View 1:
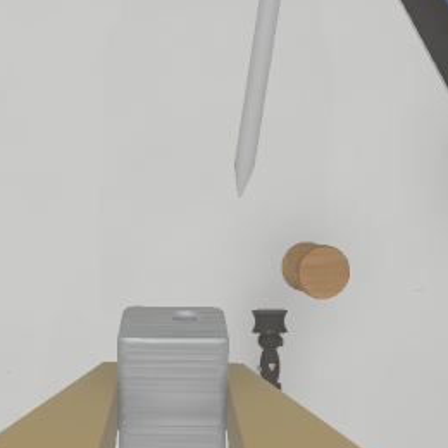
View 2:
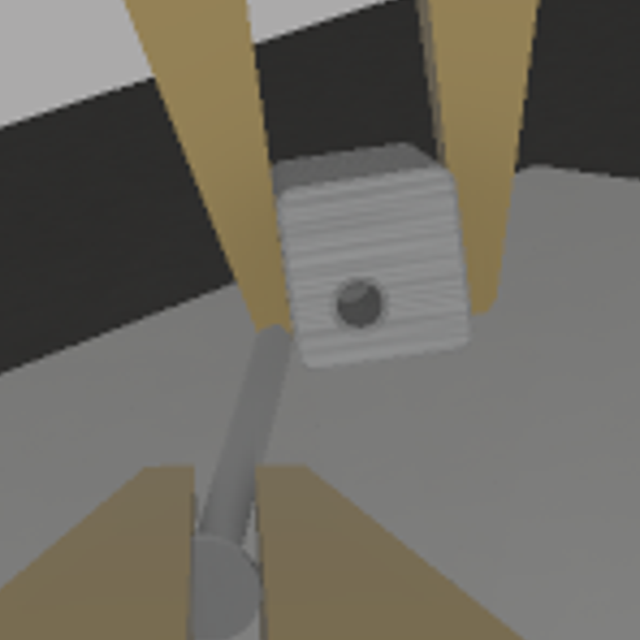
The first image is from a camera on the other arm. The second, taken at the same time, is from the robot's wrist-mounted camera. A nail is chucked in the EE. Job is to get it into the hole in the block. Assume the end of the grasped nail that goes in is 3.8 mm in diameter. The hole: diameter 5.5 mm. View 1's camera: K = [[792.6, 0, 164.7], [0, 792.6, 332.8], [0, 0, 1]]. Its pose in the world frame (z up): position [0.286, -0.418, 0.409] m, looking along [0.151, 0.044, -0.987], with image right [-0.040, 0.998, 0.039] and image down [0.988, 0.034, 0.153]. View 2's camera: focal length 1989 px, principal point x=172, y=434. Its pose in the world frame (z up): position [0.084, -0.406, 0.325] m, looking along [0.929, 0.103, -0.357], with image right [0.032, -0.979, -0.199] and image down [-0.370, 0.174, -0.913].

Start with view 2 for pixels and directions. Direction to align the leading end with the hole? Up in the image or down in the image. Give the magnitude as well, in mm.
1 mm down

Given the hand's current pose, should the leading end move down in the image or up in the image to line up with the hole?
down

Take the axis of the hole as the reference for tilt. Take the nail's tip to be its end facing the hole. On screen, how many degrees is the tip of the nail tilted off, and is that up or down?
9°, up

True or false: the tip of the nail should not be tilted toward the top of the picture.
True

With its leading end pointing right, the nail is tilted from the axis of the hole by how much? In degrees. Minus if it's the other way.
6

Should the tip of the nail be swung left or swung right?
It should be swung left.
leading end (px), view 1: x=239, y=197
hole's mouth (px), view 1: x=185, y=316
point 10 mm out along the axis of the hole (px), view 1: x=185, y=267
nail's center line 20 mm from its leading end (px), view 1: x=256, y=87
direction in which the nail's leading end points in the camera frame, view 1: [-0.14, 0.97, 0.18]
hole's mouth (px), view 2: x=360, y=305
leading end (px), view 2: x=278, y=326
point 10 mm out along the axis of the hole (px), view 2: x=365, y=318
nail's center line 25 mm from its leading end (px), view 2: x=256, y=407
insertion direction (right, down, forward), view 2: [0.03, -0.20, 0.98]
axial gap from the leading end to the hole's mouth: 24 mm
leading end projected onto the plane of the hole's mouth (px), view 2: x=273, y=294
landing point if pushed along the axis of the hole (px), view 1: x=235, y=320

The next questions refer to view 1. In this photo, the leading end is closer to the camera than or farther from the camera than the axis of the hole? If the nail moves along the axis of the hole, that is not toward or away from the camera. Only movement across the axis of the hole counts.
closer

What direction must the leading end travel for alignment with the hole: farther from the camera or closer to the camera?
farther
